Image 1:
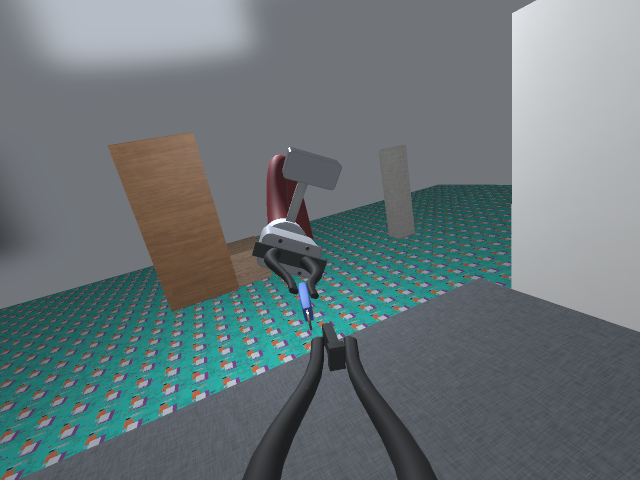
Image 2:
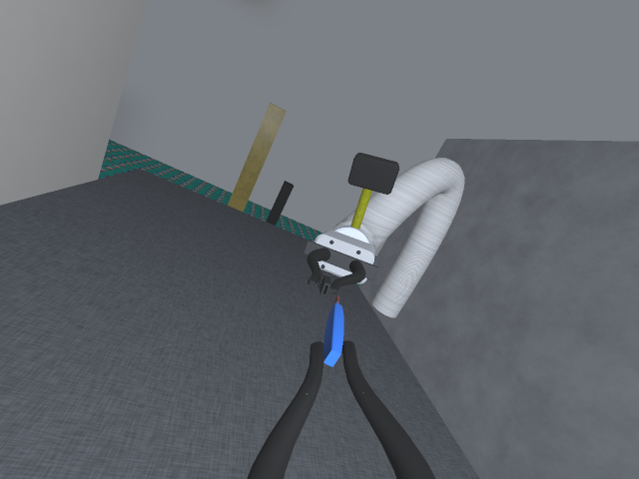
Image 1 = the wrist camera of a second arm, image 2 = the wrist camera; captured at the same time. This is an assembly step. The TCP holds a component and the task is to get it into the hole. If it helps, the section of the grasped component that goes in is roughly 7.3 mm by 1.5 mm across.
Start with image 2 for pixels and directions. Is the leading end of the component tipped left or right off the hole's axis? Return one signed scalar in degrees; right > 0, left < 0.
7

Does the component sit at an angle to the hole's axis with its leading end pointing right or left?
Right

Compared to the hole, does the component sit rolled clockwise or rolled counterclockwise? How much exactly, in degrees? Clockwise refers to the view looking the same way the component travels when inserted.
Clockwise, 9 degrees

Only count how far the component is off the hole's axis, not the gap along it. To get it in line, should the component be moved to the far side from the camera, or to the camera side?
To the camera side, 4.4 mm.

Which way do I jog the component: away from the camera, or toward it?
toward

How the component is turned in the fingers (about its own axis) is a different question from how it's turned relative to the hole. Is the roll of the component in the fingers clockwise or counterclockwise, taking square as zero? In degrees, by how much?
Clockwise, 30 degrees

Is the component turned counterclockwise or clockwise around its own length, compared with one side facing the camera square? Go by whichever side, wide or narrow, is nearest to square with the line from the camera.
Clockwise

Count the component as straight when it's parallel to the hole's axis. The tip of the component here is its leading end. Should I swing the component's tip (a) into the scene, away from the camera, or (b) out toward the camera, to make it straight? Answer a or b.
a
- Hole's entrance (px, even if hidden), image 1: [326, 330]
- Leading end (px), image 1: [310, 327]
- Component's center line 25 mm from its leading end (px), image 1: [307, 310]
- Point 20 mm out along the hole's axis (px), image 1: [319, 313]
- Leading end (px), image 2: [336, 297]
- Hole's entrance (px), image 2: [325, 290]
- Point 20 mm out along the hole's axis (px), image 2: [326, 300]
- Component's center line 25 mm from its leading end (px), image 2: [335, 314]
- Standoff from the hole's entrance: 6.6 mm
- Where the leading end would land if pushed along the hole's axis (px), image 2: [335, 294]
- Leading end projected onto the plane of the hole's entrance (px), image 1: [312, 333]

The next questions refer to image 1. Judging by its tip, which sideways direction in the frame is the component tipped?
Left

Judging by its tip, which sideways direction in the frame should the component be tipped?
Right
